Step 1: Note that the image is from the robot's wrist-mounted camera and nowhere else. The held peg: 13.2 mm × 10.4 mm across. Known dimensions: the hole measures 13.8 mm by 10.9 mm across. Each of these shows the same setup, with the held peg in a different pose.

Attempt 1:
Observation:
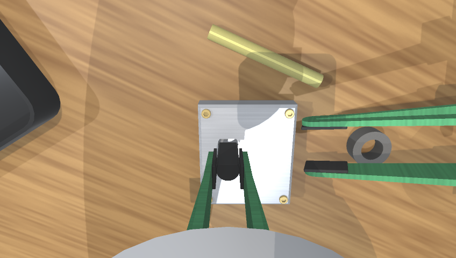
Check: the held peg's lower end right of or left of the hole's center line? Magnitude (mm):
0.0 mm
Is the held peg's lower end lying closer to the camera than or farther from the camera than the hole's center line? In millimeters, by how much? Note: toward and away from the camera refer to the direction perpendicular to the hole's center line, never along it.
0.0 mm
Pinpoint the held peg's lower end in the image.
[228, 147]
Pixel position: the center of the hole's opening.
[228, 144]

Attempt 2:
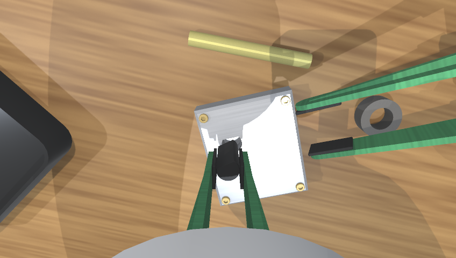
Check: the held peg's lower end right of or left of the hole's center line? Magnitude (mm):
2.5 mm left
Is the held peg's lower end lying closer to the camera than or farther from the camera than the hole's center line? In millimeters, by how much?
0.3 mm farther
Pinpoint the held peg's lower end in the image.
[228, 147]
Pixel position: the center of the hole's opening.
[231, 143]

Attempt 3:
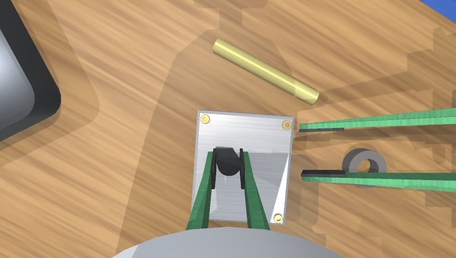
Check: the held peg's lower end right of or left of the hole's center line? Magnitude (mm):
0.0 mm
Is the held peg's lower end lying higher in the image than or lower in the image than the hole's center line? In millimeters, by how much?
0.2 mm lower
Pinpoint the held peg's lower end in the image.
[224, 153]
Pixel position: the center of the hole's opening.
[224, 152]

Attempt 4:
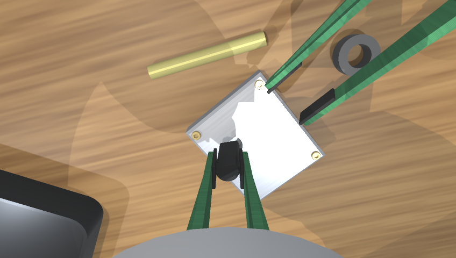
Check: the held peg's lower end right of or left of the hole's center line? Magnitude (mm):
2.1 mm left
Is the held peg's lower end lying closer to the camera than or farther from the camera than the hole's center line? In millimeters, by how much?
2.9 mm closer
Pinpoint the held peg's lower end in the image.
[229, 146]
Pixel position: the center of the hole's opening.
[232, 145]

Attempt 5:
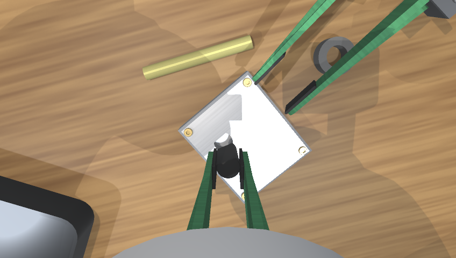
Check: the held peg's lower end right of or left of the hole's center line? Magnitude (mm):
1.9 mm right
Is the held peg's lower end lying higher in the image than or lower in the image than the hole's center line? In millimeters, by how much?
1.5 mm lower
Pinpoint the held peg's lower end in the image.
[226, 150]
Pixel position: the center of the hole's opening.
[223, 142]

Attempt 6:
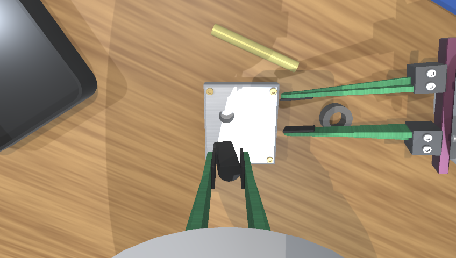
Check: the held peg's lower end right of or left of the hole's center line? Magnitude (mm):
2.0 mm left
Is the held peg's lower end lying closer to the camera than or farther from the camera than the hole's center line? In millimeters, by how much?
1.4 mm farther
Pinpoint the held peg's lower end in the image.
[222, 146]
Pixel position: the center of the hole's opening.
[226, 115]

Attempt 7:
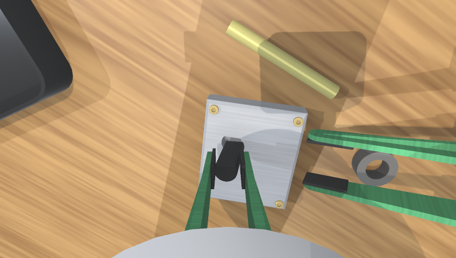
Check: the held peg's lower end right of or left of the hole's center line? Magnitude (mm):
2.3 mm right
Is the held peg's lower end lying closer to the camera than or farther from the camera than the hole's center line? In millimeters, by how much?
0.0 mm
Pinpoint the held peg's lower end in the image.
[234, 146]
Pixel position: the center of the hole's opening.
[231, 142]
